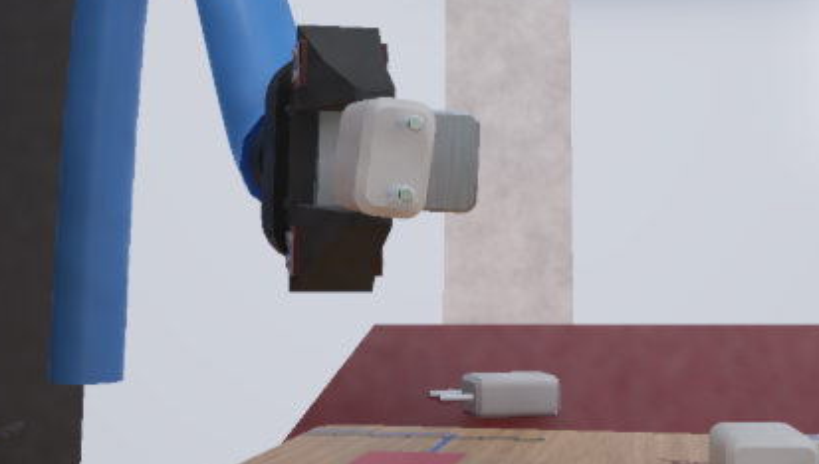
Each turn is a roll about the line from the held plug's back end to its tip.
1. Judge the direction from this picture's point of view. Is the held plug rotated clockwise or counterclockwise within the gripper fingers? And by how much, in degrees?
Clockwise, 6 deg
